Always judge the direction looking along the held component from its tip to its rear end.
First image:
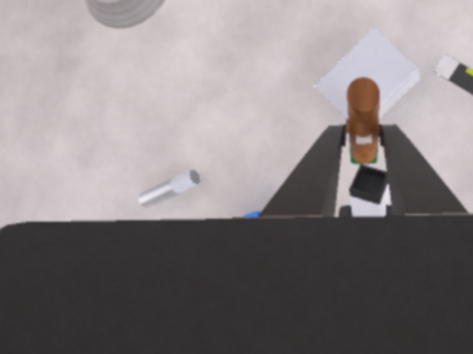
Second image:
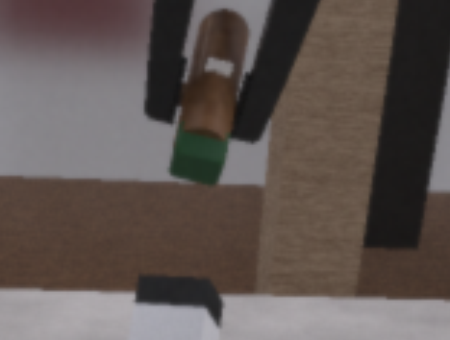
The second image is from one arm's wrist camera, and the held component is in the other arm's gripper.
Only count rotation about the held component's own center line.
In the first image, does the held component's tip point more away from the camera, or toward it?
Away

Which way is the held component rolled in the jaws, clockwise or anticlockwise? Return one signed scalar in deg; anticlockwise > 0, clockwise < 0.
0

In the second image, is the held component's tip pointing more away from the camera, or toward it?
Toward
